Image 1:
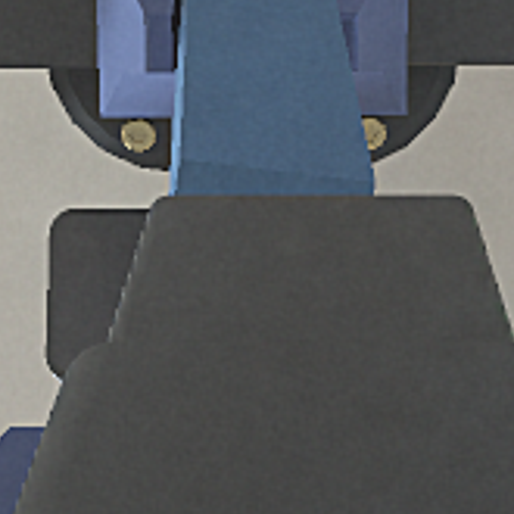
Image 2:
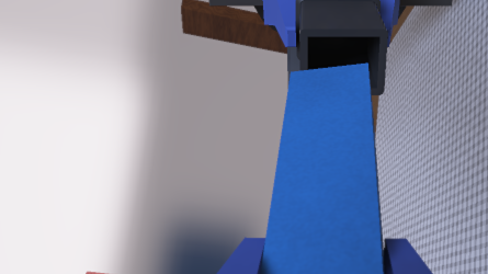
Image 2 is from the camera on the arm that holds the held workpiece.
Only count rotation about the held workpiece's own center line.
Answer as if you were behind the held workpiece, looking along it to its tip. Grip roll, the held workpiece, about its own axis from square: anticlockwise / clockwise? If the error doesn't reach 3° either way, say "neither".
Anticlockwise

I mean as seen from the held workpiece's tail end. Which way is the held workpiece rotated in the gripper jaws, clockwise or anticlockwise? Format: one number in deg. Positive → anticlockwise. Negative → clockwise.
8

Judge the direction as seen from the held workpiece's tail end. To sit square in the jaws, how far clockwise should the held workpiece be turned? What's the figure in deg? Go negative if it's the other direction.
8

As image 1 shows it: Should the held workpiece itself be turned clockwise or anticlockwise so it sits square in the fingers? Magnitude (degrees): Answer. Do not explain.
Anticlockwise, 8°
